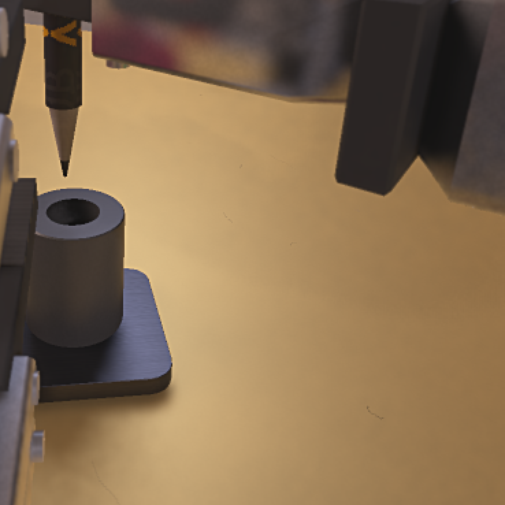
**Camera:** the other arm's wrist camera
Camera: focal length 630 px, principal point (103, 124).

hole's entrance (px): (73, 211)
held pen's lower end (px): (65, 176)
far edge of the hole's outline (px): (72, 198)
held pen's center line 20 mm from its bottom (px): (63, 107)
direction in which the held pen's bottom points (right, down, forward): [-0.01, 0.93, 0.36]
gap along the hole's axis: 11.2 mm
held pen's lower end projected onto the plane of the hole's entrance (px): (65, 212)
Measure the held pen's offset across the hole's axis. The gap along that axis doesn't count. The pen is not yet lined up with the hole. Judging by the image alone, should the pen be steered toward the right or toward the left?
Toward the right
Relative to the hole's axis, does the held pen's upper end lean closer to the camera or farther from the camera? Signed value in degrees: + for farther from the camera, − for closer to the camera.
0
